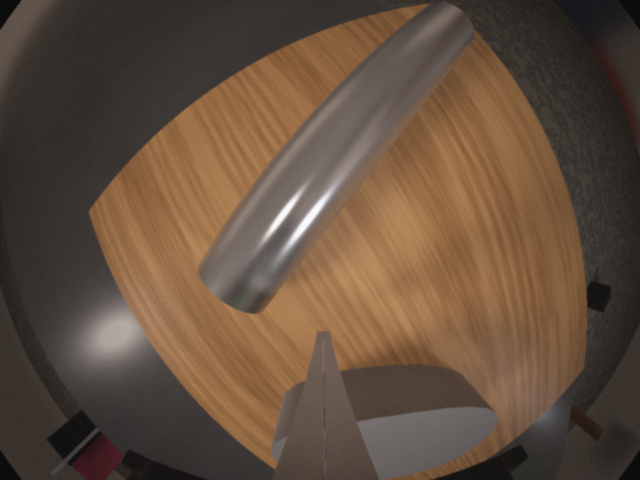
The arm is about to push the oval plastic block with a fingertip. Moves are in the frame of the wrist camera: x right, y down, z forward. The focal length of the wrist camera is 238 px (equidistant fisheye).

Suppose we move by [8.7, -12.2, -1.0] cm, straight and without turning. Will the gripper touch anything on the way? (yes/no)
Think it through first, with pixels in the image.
Path of the gripper's tip: [323, 335] to [478, 100]
Height above the table: 2.3 cm to 2.3 cm
Nothing is in the way.
Answer: no
